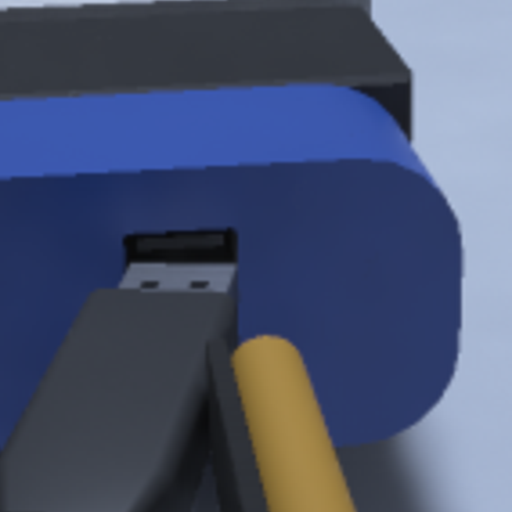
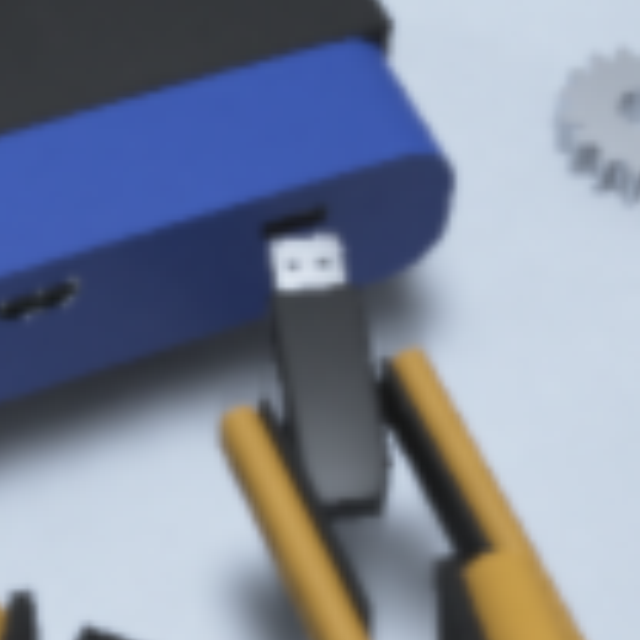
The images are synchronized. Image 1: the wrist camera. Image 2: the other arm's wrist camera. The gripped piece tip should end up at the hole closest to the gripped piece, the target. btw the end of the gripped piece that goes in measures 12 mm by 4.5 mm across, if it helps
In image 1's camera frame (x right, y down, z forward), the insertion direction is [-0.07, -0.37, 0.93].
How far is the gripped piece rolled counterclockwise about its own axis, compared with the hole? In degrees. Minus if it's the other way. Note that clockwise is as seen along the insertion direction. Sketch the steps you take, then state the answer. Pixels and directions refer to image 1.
Across its tip, its midline runs from (131, 281) to (238, 283)
Matched to the hole, that would run from (131, 280) to (239, 284)
So it's rolled about 1° counterclockwise
So: 1

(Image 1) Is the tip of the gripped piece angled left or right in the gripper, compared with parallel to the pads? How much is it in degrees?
15 deg right

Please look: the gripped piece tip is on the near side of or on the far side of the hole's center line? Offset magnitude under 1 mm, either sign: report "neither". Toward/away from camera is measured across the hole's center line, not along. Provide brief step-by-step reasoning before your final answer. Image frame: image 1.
Image 1: tip at (184, 282), hole at (180, 252)
Image 2: tip at (303, 246), hole at (294, 222)
Let g be the gap along the axis, d the offset away from image 1's camera, and s the offset to the right in image 1
s ≈ -0.2 mm
In image 1 it looks 3.3 mm out along the axis: 0.38 g + 0.93 d = 3.3
In image 2 it looks 4.4 mm out along the axis: 0.82 g + 0.56 d + 0.1 s = 4.4
Solving: g = 4.1 mm, d = 1.9 mm
So: Far side
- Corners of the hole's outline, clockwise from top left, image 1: (122, 234), (237, 227), (238, 270), (125, 277)
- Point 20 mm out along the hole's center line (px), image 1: (195, 326)
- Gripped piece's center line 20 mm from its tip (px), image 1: (148, 365)
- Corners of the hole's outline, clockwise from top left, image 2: (261, 223), (328, 203), (326, 222), (260, 241)
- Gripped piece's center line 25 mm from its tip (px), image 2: (324, 363)
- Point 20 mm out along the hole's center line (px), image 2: (339, 307)
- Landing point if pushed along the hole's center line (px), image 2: (294, 229)
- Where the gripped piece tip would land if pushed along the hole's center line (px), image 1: (181, 268)
